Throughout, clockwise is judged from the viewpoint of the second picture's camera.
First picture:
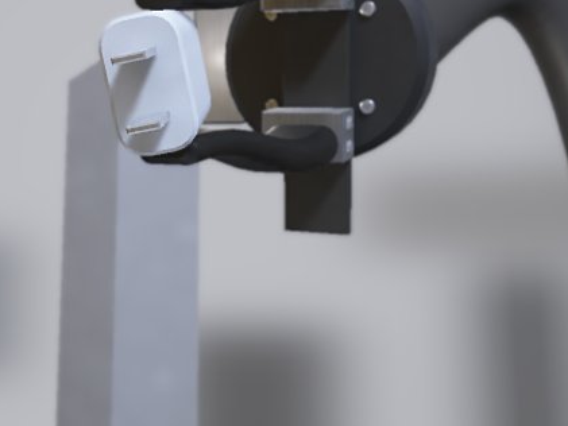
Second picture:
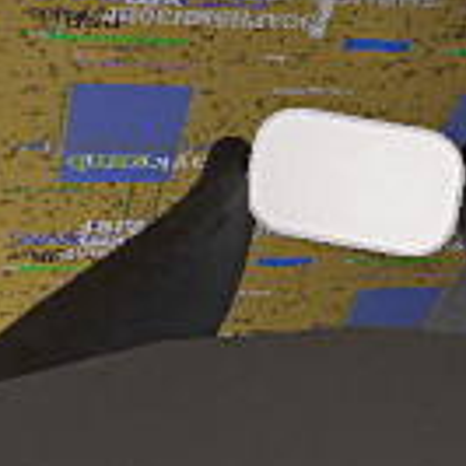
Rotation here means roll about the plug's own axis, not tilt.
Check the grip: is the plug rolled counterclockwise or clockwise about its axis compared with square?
Clockwise
